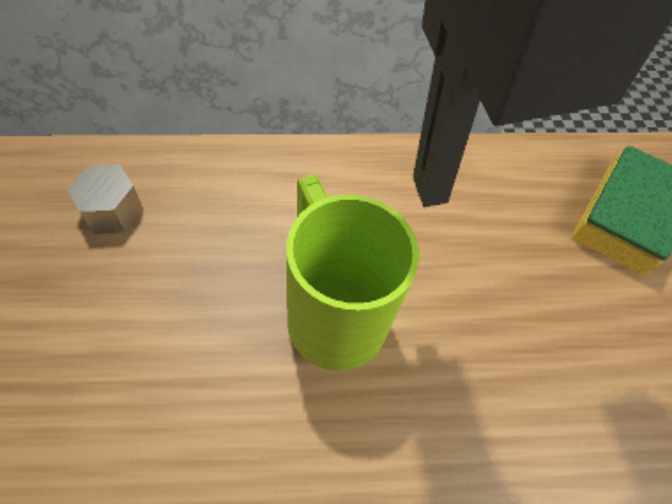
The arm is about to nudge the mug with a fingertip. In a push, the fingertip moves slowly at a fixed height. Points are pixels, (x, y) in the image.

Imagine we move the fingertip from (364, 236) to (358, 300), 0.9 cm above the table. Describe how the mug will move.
It slides, and turns clockwise by about 20° (seen from above).
